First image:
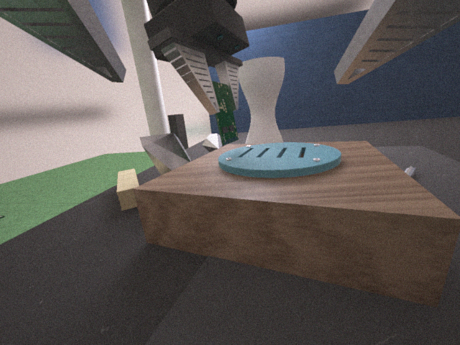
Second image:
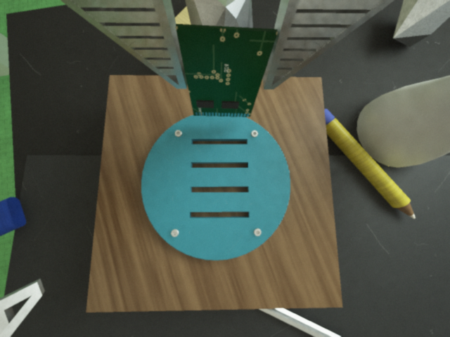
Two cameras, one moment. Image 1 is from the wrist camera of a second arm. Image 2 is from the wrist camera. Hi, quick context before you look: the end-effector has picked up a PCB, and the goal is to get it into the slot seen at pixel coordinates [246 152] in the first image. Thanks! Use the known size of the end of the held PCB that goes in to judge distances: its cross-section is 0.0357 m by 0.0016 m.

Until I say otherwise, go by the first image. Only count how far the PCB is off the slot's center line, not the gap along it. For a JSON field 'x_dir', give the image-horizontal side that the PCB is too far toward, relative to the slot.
left
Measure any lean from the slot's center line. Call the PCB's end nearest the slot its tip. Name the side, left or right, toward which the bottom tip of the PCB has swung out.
right
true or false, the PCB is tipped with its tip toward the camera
true
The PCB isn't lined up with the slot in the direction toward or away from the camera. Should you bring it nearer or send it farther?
Nearer
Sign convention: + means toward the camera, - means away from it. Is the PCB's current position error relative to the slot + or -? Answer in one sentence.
The error is -.
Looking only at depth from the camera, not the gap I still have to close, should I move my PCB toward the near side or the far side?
Toward the near side.
